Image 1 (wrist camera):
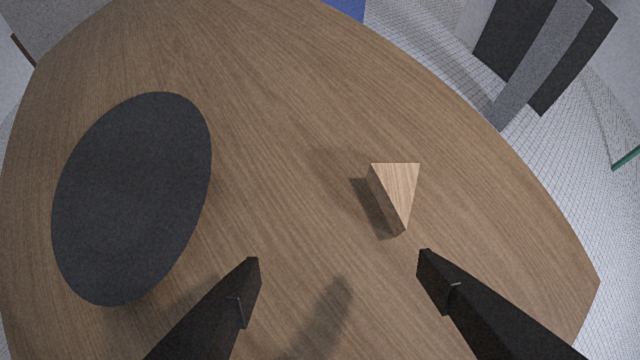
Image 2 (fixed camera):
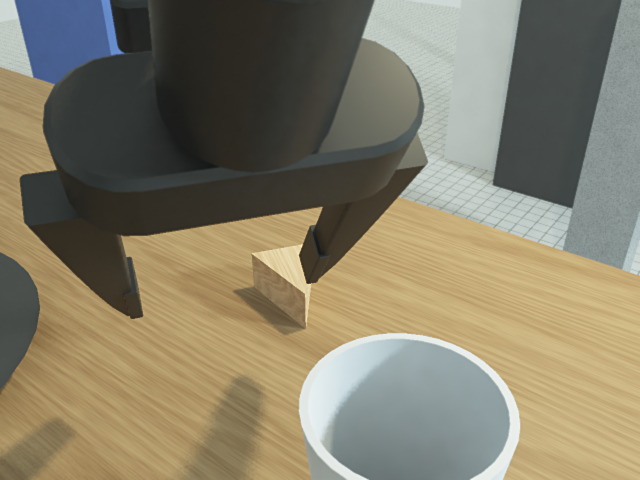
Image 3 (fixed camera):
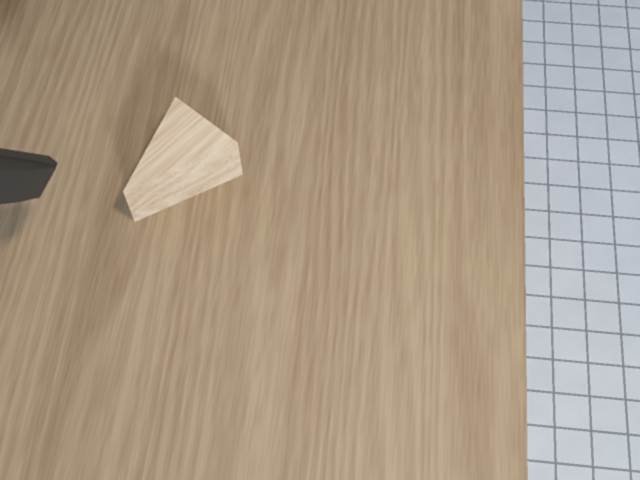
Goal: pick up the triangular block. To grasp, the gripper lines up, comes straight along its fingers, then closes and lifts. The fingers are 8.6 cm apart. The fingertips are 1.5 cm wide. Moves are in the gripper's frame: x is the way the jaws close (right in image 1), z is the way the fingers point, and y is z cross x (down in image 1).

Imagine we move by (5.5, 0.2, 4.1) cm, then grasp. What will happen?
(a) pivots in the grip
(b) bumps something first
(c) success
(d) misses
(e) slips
d

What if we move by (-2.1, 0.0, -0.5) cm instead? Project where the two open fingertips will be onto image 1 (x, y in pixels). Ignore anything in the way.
(222, 274) and (384, 271)

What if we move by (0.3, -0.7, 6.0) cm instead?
(279, 222) and (392, 217)

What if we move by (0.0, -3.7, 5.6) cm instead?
(271, 183) and (391, 179)

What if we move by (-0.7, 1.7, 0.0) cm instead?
(252, 295) and (402, 289)
